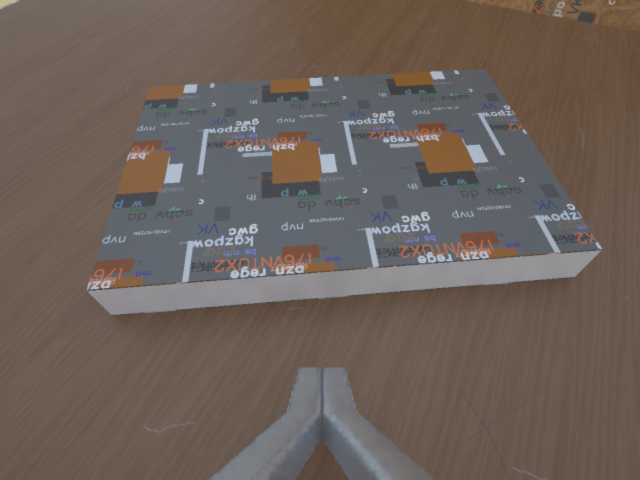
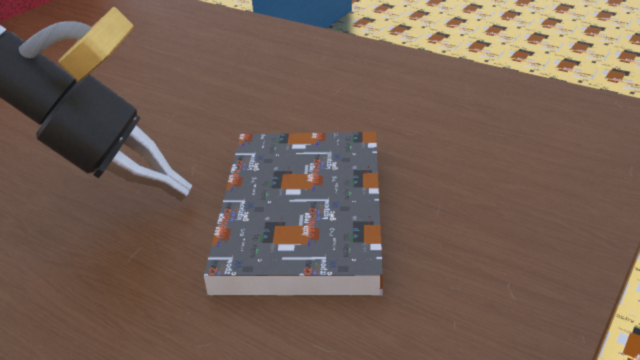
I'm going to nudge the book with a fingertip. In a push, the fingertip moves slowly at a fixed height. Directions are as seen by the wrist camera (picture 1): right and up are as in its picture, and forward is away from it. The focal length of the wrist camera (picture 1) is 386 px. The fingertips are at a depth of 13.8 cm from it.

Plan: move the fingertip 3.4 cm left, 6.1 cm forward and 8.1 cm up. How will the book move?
It slides, and turns clockwise by about 25° (seen from above).
